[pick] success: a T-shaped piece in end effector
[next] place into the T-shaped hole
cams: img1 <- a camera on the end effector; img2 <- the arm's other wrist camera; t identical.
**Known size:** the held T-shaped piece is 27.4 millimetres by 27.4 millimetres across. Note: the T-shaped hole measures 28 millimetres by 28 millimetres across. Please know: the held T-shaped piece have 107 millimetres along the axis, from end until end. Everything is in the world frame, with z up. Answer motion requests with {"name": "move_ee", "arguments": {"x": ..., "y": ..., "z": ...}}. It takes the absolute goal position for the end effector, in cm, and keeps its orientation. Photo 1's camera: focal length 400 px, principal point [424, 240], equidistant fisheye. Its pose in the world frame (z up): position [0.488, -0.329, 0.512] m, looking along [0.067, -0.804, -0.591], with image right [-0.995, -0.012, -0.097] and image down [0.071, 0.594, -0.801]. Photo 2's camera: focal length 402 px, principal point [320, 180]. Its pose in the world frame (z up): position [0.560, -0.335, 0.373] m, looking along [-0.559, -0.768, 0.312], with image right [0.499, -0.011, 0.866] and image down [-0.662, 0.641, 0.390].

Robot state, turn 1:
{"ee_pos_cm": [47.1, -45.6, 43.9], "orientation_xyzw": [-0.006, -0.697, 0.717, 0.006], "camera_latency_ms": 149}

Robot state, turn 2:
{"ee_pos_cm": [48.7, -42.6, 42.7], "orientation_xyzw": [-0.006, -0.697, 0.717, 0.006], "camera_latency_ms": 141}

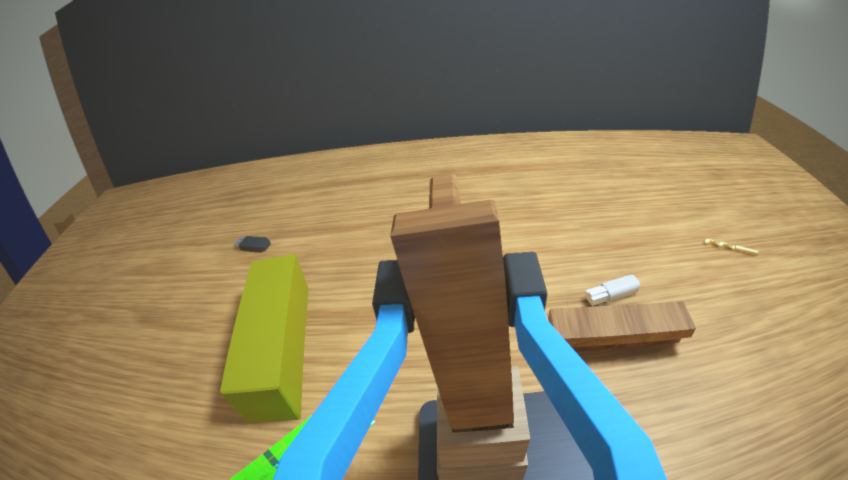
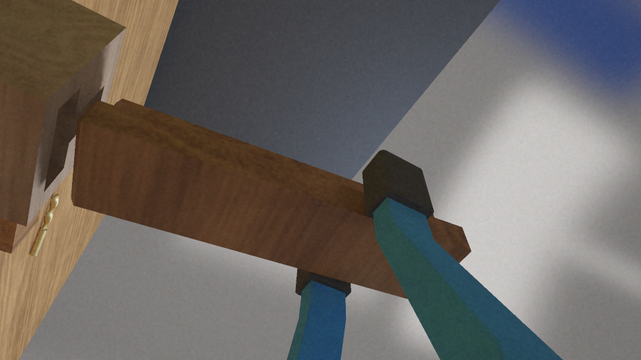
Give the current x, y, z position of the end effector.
[48.7, -42.6, 42.7]
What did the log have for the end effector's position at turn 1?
[47.1, -45.6, 43.9]
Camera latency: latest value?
141 ms
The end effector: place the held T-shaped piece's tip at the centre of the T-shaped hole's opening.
{"name": "move_ee", "arguments": {"x": 48.7, "y": -42.7, "z": 42.2}}
